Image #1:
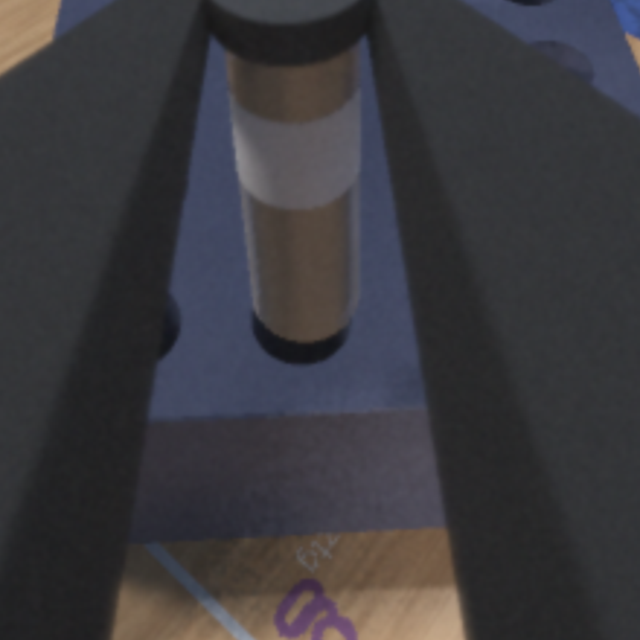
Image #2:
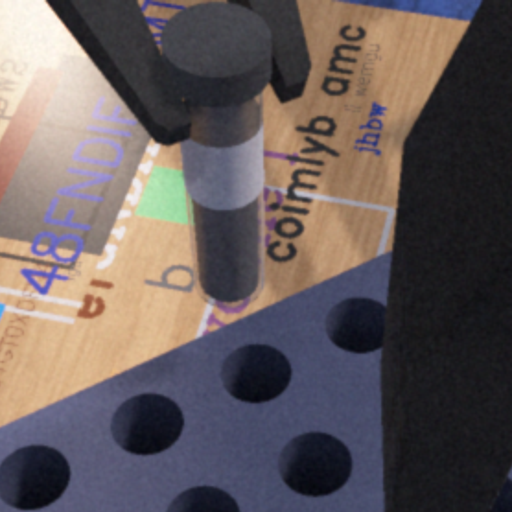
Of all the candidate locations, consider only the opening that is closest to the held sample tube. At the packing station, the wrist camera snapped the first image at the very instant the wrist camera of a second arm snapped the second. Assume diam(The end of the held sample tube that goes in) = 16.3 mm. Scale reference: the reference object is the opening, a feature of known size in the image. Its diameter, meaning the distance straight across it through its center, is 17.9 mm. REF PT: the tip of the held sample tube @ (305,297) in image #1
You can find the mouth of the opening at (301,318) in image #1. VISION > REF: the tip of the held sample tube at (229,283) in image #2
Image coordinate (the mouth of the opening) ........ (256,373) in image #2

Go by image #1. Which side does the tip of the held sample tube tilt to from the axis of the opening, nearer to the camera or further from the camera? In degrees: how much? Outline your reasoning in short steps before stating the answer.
If it were straight, the held sample tube would be seen about 32° from end-on
It's seen about 33° from end-on
Its rear end leans 33 - 32 = 1° further from the camera, so its tip points nearer to the camera
So: 1° nearer
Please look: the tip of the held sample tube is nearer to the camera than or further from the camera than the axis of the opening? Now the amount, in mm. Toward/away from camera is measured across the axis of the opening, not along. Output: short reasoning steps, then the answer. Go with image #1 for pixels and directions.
Image #1: tip at (305,297), opening at (301,318)
Image #2: tip at (229,283), opening at (256,373)
Let g be the gap along the axis, d the offset away from image #1's camera, and s the offset to the right in image #1
s ≈ 0.7 mm
In image #1 it looks 3.1 mm out along the axis: 0.52 g + 0.86 d = 3.1
In image #2 it looks 21.1 mm out along the axis: 0.58 g - 0.77 d - 0.28 s = 21.1
Solving: g = 23.0 mm, d = -10.3 mm
So: 10.3 mm nearer
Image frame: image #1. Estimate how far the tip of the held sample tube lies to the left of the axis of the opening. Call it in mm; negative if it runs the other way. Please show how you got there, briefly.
Tip at (305,297), opening at (301,318)
Gap along the axis ≈ 23.1 mm
Pushed straight in, it lands at (304,373)
Its miss has a component of 3.9 px to the right
Scale that way ≈ 5.78 px/mm
Offset = 3.9 / 5.78 = 0.7 mm
So: -0.7
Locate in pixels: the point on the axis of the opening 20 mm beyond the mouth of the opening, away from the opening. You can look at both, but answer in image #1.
(302,251)
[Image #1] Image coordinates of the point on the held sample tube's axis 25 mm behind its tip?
(300,193)
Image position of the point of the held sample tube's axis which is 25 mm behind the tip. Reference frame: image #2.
(225,205)
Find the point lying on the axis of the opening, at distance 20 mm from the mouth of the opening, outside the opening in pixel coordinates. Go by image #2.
(251,323)
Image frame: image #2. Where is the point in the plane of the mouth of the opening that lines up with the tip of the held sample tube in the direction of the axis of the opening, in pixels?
(236,343)
